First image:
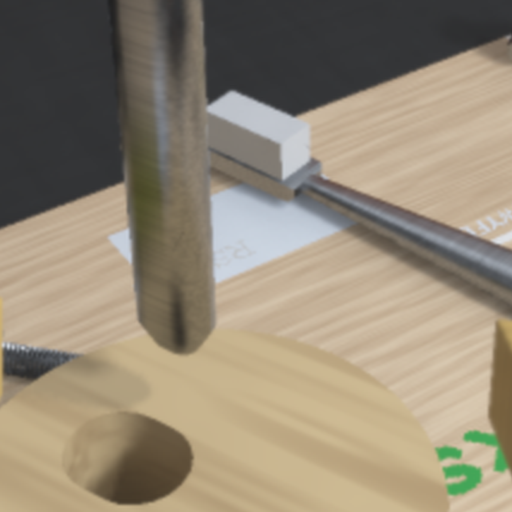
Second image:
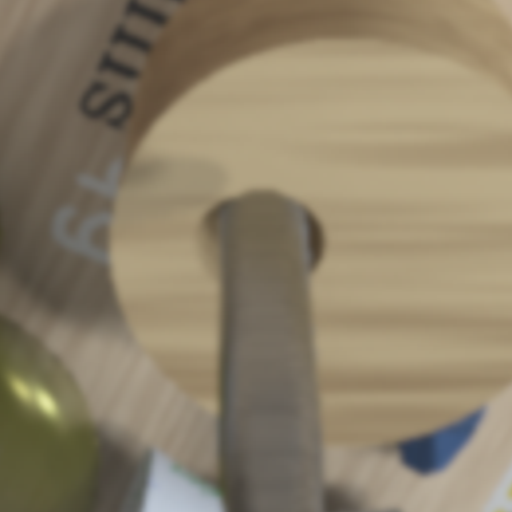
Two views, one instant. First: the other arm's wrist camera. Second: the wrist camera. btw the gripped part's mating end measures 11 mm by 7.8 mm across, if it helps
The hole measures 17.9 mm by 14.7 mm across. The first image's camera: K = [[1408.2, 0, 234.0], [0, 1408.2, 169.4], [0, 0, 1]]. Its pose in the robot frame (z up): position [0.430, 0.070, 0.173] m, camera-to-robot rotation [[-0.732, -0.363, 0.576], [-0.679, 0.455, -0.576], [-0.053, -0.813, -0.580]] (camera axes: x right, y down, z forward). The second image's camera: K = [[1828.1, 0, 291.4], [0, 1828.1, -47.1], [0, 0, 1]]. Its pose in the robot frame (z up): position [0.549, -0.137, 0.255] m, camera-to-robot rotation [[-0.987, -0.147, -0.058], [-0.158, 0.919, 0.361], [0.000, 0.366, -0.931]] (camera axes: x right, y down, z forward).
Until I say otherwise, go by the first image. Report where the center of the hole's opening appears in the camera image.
[127, 456]

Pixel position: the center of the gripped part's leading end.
[178, 340]

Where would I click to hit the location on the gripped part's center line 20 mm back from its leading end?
[169, 221]

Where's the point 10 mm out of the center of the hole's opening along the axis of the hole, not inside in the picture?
[119, 402]

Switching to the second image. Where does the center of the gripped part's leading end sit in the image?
[261, 205]

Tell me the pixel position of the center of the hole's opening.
[259, 243]

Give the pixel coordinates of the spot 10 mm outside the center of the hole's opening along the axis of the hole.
[258, 282]

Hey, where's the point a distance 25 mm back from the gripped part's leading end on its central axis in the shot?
[265, 312]

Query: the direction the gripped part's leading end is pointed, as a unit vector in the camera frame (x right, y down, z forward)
[-0.03, -0.37, 0.93]

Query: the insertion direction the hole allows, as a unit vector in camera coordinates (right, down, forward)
[0.00, -0.37, 0.93]

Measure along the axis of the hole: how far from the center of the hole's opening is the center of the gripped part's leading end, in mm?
11.2 mm

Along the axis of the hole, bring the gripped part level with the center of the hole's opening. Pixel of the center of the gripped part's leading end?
[263, 163]

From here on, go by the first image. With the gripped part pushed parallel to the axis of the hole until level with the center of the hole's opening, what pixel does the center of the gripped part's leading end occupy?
[184, 401]

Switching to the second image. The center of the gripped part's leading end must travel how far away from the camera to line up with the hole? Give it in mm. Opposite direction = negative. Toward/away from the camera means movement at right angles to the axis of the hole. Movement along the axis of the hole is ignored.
12.2

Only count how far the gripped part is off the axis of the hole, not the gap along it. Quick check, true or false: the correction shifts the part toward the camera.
False

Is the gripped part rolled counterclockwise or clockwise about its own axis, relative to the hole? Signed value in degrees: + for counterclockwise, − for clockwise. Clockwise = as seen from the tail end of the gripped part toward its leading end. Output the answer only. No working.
0

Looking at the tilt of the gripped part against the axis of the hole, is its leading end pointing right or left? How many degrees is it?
2 deg left

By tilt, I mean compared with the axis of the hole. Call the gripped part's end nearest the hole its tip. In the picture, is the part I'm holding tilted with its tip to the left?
Yes

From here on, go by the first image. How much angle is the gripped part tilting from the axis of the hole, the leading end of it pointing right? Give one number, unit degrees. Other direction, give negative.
-1
